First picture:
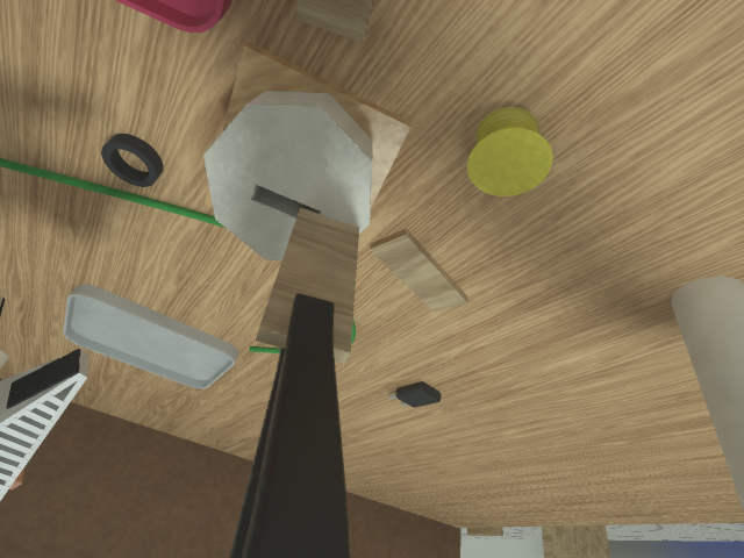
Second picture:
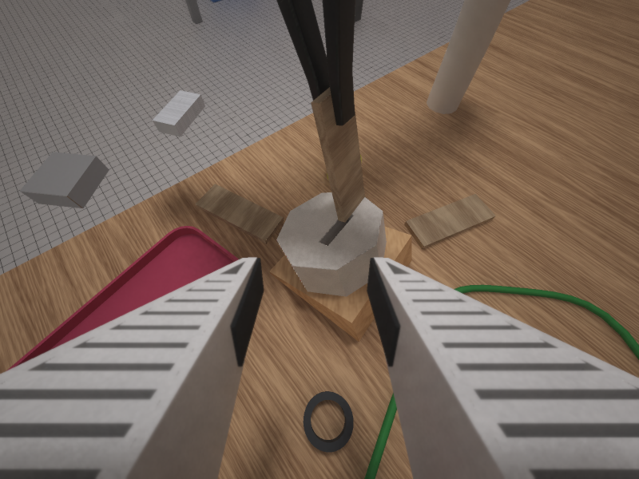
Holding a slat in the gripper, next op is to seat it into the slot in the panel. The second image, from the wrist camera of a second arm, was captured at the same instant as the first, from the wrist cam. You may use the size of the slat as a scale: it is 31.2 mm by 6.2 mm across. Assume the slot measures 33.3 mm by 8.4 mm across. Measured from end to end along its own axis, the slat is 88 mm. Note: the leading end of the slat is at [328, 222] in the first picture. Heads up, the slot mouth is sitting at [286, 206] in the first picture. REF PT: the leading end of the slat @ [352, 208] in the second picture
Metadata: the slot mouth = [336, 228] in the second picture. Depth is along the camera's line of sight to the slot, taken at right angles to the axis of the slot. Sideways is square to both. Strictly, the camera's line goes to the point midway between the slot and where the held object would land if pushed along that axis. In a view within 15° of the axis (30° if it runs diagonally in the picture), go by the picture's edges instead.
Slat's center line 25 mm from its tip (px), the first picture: [323, 248]
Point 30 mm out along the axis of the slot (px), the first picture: [273, 233]
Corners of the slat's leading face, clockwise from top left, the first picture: [300, 207], [359, 227], [355, 237], [296, 217]
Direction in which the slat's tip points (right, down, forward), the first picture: [0.01, -0.58, 0.81]
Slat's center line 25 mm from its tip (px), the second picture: [347, 182]
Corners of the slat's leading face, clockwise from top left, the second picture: [358, 195], [365, 196], [345, 222], [338, 220]
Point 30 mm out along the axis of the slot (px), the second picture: [327, 198]
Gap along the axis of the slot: 1 mm
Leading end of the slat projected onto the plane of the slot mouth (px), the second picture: [352, 208]
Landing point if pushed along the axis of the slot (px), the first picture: [328, 222]

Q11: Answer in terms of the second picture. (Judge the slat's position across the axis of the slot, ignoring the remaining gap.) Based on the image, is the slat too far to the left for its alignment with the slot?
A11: No

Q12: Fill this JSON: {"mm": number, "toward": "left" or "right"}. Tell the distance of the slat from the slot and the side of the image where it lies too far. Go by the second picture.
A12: {"mm": 15, "toward": "right"}

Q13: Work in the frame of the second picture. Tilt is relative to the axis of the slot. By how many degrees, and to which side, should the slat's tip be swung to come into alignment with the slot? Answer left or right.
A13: 2 degrees, right

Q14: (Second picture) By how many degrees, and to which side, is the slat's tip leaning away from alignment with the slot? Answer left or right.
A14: 2 degrees, left

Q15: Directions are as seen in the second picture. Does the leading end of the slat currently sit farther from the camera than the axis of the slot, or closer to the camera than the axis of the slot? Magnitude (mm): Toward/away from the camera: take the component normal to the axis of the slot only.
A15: 16 mm farther

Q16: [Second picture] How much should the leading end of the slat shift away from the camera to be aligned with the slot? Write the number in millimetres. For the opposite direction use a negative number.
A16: -16

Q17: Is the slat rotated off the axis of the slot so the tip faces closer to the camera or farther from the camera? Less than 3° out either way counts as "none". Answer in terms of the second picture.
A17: none

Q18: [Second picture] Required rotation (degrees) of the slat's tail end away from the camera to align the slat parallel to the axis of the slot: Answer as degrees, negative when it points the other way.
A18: 1

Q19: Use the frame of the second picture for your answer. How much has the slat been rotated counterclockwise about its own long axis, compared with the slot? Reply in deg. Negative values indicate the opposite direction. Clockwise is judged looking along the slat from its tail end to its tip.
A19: 4

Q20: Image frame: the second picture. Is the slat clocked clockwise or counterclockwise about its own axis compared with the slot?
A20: Counterclockwise
